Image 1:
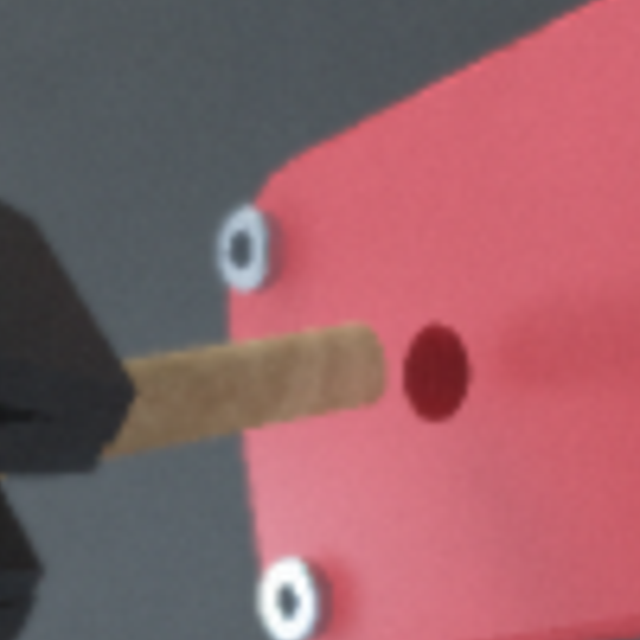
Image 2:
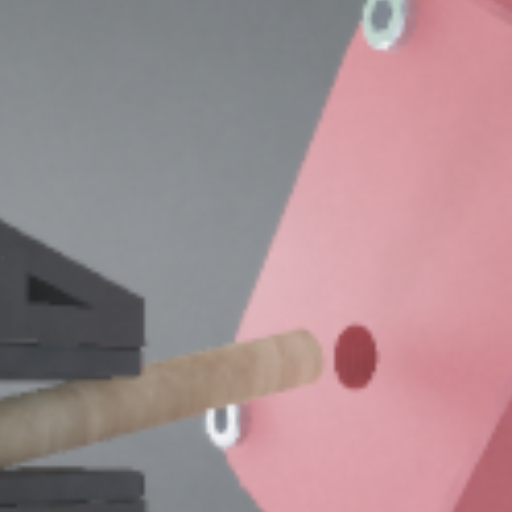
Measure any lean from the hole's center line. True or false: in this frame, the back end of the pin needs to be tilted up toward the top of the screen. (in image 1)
True
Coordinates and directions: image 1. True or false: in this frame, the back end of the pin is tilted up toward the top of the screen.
False
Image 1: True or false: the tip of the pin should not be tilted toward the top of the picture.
True
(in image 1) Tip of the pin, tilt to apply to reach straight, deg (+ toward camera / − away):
-8°
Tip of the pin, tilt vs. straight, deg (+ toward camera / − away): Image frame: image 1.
8°
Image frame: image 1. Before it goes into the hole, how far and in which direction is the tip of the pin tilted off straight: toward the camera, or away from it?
8° toward the camera
